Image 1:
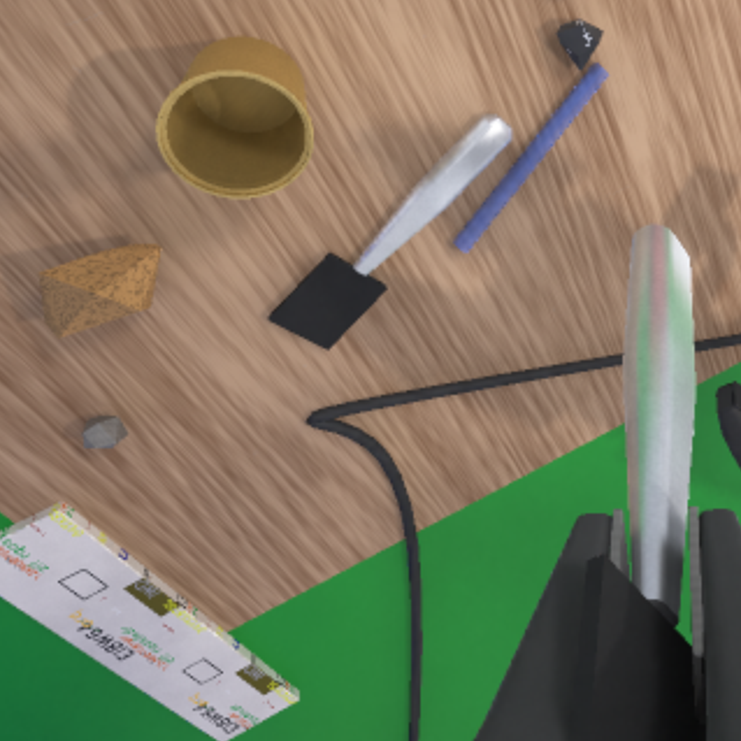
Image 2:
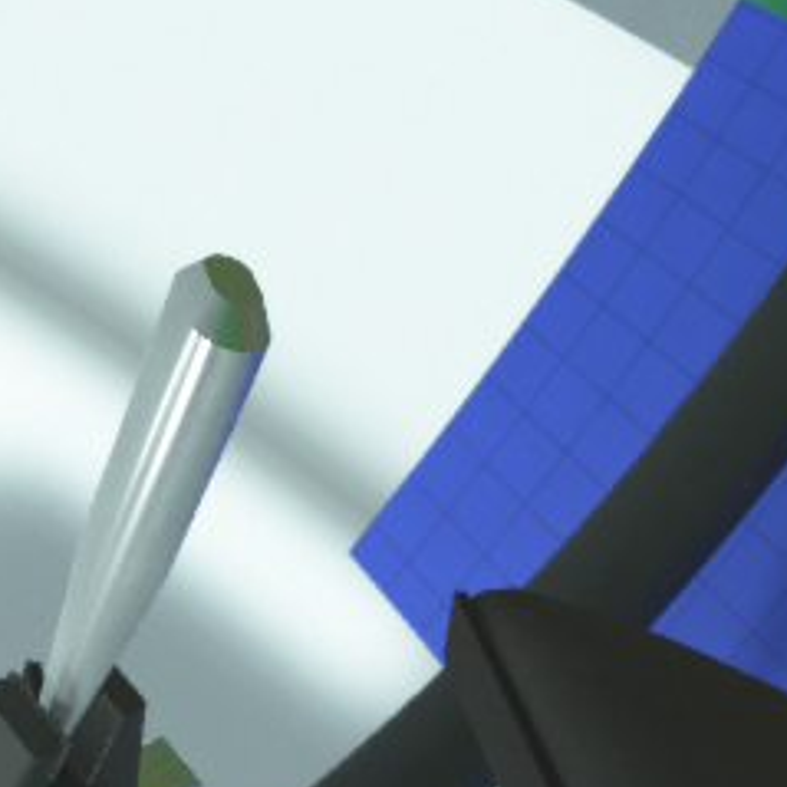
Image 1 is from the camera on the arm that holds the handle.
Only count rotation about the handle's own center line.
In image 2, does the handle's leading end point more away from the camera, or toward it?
toward

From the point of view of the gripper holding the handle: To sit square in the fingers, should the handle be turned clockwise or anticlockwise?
clockwise

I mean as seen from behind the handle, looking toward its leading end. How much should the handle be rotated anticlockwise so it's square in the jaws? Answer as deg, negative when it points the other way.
-27
